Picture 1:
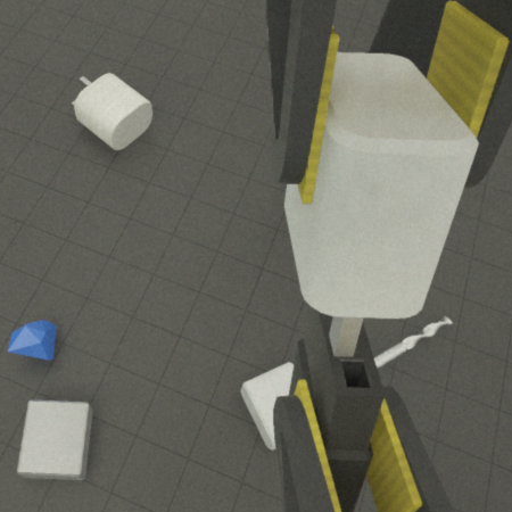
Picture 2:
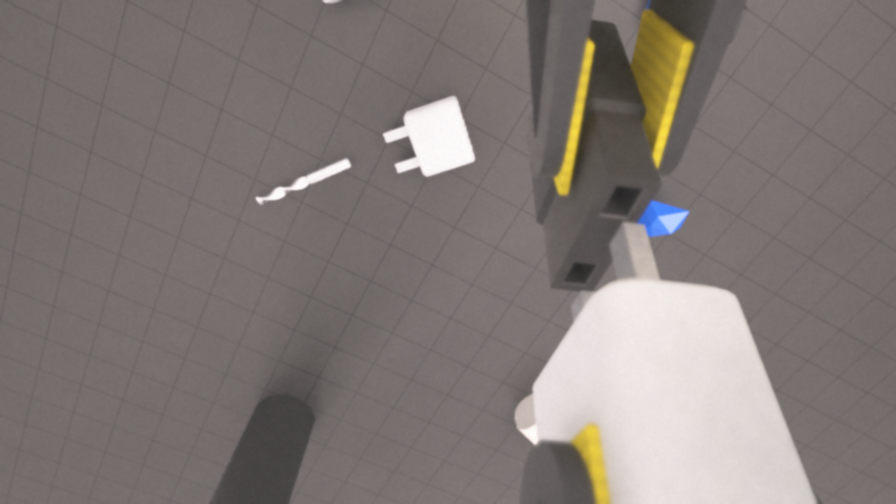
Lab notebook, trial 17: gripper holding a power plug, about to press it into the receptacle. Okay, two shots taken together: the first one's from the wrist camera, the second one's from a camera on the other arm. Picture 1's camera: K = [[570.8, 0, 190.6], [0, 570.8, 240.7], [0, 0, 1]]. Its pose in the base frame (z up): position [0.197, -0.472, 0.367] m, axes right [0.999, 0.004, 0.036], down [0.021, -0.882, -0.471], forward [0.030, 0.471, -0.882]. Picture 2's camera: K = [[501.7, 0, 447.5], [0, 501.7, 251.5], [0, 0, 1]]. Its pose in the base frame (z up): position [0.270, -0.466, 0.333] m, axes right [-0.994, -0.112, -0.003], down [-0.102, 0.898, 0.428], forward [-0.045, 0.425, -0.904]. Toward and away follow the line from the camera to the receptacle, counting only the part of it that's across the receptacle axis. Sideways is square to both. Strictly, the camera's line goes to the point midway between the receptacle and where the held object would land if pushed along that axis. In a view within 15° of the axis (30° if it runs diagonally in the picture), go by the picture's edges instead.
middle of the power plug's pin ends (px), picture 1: (331,312)
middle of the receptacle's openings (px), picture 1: (345,335)
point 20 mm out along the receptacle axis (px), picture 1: (362,266)
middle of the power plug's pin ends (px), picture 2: (603,268)
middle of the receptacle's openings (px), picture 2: (599,242)
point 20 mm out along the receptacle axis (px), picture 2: (617,332)
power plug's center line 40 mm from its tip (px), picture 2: (645,478)
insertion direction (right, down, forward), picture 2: [0.03, -0.78, 0.63]
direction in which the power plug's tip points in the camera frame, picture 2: [0.03, -0.78, 0.63]
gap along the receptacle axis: 0.0021 m
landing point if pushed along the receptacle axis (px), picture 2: (601,259)
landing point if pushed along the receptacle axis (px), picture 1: (330,318)
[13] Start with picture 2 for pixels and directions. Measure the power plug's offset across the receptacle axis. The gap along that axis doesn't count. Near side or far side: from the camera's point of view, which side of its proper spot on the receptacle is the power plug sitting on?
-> Far side
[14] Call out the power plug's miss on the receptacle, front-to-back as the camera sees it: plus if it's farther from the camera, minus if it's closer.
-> +5.9 mm
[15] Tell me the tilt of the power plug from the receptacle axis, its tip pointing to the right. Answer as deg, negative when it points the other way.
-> 0.2
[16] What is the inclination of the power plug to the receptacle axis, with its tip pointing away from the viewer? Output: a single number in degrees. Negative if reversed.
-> 0.1
